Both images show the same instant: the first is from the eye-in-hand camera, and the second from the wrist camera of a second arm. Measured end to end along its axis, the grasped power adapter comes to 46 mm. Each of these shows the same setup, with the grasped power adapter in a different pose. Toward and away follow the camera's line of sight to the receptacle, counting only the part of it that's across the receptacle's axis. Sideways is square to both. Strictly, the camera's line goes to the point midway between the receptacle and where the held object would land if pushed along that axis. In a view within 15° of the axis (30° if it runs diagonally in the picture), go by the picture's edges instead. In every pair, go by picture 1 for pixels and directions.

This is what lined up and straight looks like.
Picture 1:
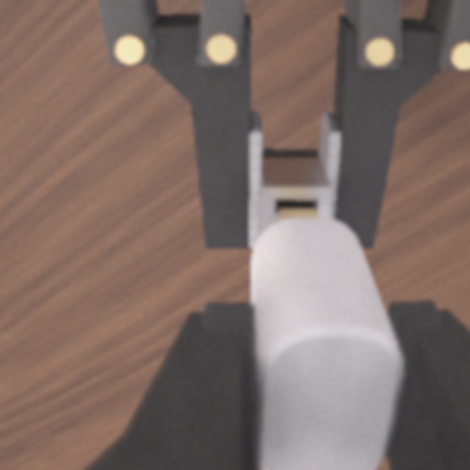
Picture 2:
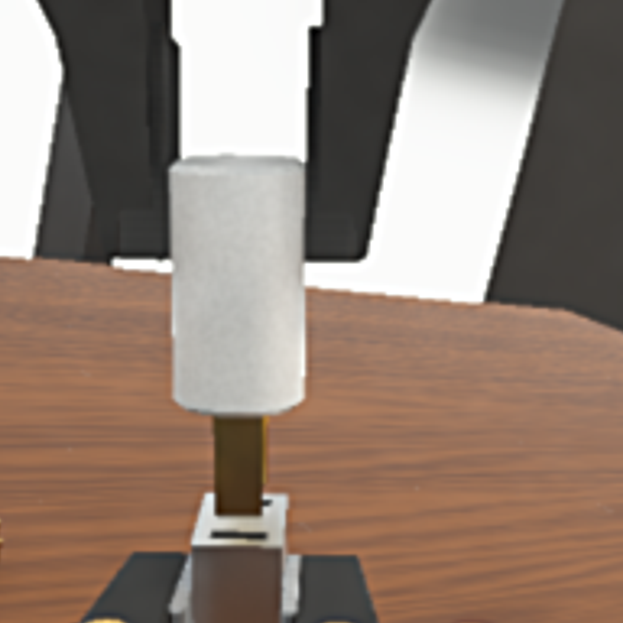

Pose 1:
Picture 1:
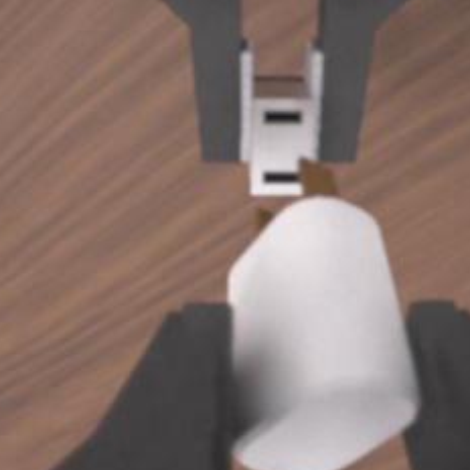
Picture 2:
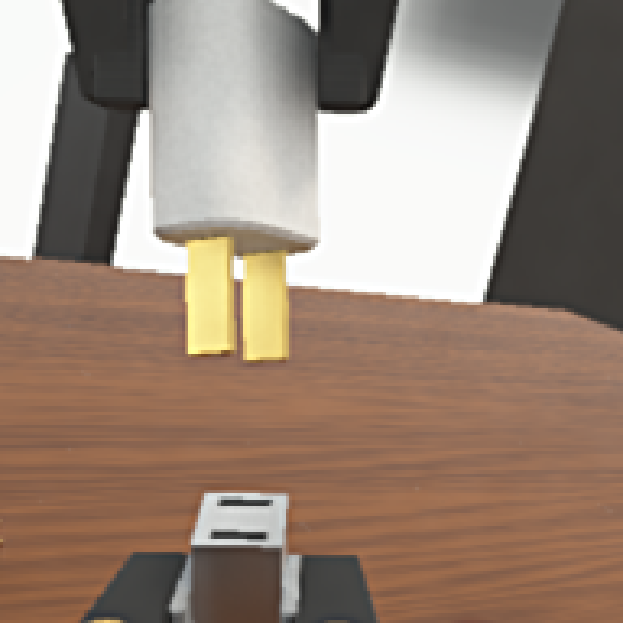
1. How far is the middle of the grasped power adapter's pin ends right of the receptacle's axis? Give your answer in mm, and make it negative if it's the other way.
0
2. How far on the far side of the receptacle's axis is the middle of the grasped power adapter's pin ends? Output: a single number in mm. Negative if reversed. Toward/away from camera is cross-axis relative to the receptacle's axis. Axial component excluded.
0
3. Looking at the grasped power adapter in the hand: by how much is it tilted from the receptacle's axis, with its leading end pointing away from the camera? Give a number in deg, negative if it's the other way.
-18

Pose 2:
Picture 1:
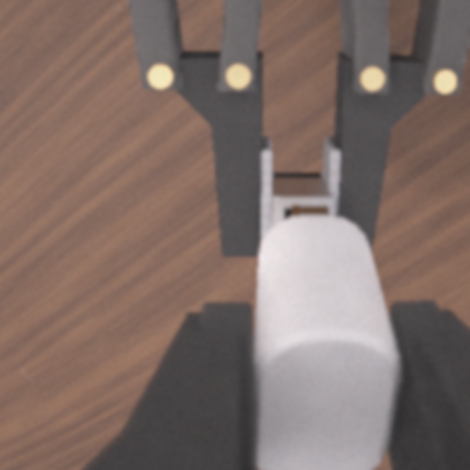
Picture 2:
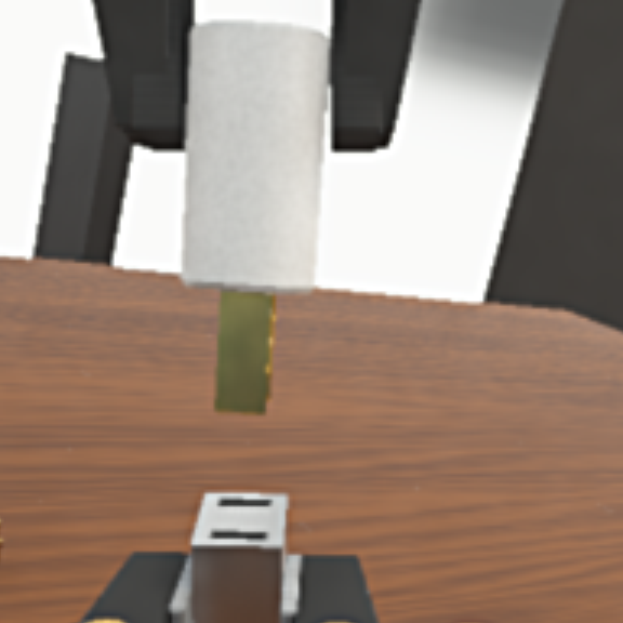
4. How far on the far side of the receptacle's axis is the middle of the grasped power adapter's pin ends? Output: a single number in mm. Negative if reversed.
-7
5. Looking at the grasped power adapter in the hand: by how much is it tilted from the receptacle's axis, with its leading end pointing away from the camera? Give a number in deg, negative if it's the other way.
-7
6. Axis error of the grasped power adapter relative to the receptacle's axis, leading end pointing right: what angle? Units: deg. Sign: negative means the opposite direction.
5

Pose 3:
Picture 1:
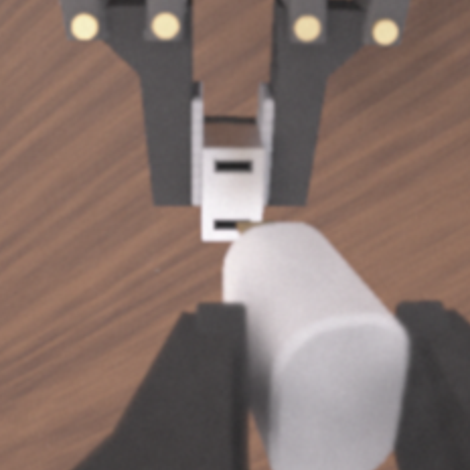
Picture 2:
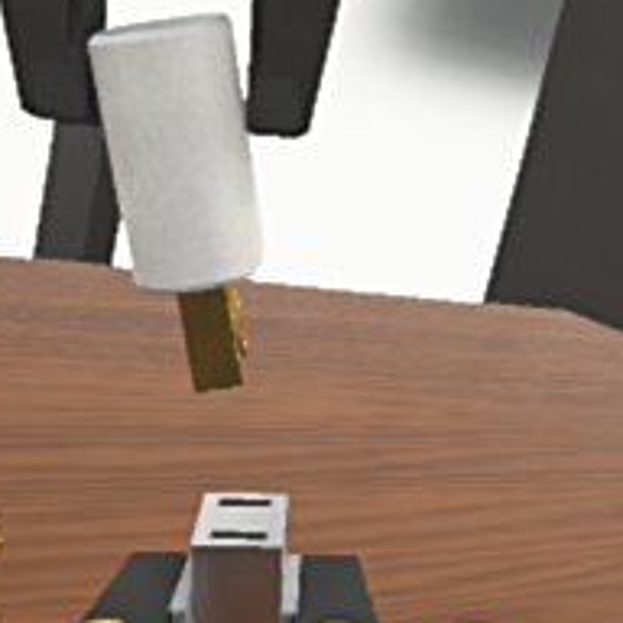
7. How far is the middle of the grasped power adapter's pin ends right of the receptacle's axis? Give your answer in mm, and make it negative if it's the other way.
2
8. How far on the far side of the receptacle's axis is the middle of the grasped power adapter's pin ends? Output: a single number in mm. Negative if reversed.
4
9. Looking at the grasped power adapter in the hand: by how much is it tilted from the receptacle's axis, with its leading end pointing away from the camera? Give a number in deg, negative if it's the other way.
4
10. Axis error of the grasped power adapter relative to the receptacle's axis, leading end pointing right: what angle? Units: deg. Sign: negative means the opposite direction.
-9

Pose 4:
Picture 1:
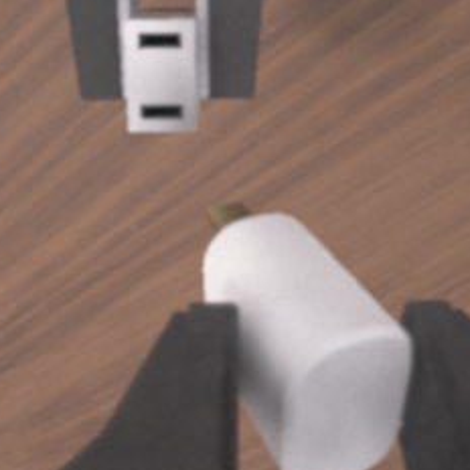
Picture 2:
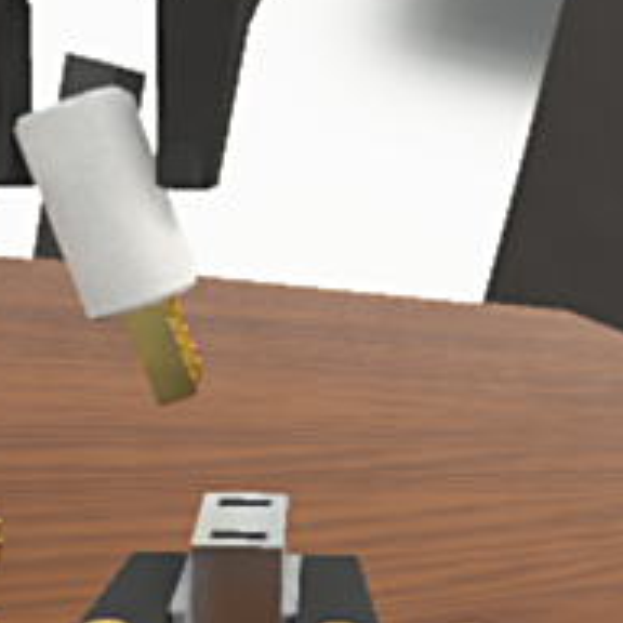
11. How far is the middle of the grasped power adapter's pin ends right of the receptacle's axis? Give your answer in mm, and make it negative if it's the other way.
16
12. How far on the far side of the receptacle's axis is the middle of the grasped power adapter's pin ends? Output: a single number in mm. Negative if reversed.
23
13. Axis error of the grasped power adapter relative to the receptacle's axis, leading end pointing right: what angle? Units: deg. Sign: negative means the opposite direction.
-20

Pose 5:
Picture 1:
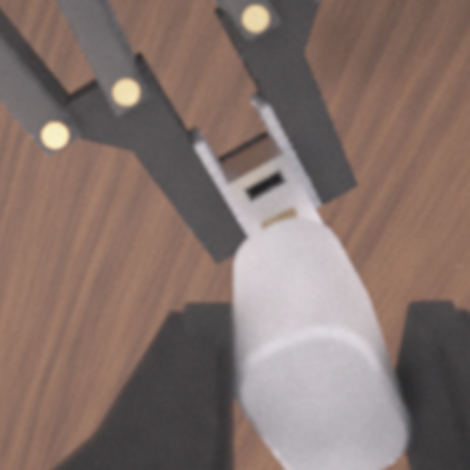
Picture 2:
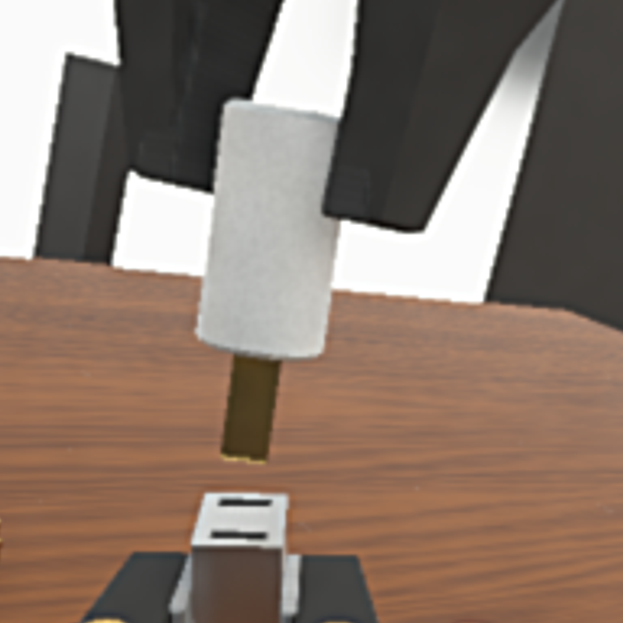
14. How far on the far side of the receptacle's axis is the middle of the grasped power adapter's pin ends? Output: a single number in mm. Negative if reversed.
3
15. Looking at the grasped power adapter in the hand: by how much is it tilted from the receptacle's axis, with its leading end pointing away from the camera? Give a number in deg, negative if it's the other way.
-2
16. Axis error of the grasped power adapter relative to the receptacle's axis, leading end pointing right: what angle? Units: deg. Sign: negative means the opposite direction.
8
